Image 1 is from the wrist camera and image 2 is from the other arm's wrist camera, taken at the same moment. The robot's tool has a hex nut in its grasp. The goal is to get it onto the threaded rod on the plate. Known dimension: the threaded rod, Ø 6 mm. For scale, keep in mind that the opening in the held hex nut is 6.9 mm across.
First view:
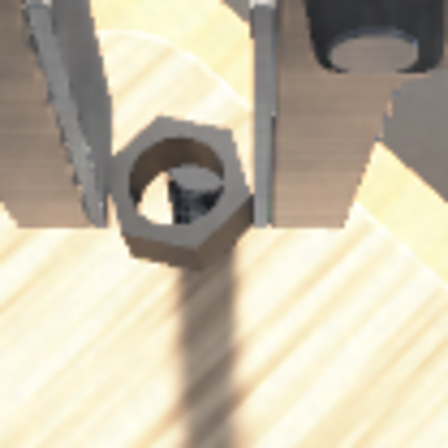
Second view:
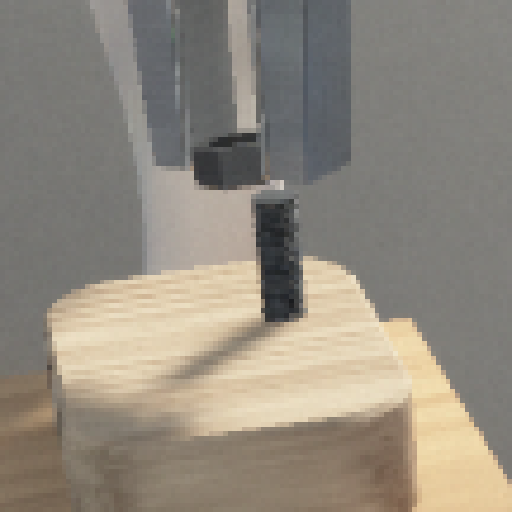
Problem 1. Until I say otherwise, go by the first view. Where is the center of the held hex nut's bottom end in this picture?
(186, 208)
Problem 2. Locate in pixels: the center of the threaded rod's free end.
(201, 159)
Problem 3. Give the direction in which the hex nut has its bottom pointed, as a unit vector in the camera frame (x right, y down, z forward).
[0.03, 0.41, 0.91]
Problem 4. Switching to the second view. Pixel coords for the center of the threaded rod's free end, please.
(274, 194)
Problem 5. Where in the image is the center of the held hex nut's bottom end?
(240, 180)
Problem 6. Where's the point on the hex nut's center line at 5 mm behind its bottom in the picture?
(235, 140)
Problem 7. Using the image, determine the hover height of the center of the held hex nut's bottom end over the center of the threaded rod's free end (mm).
3.5
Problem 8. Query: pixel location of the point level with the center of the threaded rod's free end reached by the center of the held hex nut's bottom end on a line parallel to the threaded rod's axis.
(243, 207)
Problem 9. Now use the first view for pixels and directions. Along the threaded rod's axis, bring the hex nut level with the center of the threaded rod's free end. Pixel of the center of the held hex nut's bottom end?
(188, 224)
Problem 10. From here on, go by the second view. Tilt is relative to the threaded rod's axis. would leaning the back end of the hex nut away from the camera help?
no
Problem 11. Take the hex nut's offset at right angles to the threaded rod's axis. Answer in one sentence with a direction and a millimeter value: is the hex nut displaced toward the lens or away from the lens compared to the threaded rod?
It is displaced 3.7 mm toward the lens.
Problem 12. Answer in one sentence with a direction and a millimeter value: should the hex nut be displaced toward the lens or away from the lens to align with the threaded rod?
It should be displaced 3.7 mm away from the lens.
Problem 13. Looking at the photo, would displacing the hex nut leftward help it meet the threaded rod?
No
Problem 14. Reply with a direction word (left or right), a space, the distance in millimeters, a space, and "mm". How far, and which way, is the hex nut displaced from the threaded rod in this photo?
left 4.0 mm
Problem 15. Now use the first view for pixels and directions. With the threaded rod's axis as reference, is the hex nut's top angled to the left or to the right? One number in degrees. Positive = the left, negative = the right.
5
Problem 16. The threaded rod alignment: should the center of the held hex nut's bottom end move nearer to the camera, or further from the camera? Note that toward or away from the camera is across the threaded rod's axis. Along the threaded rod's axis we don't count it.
Further
